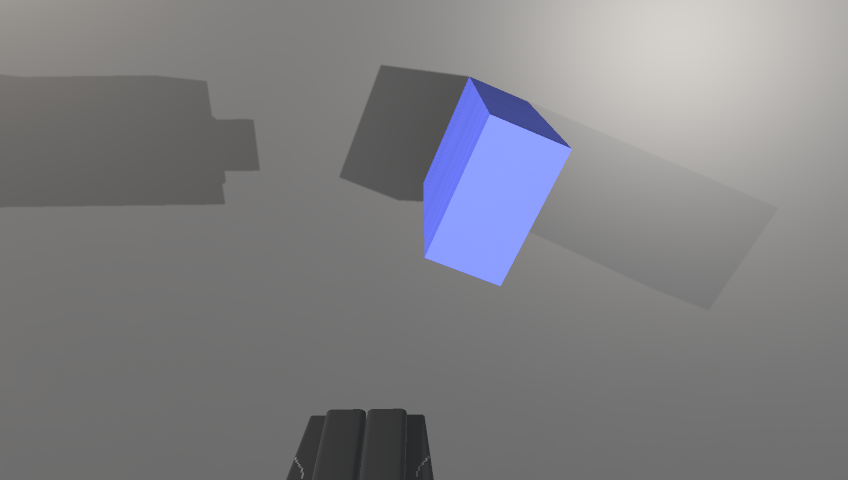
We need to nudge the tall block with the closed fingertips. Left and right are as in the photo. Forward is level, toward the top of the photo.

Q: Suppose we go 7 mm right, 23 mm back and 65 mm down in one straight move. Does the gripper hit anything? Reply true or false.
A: false
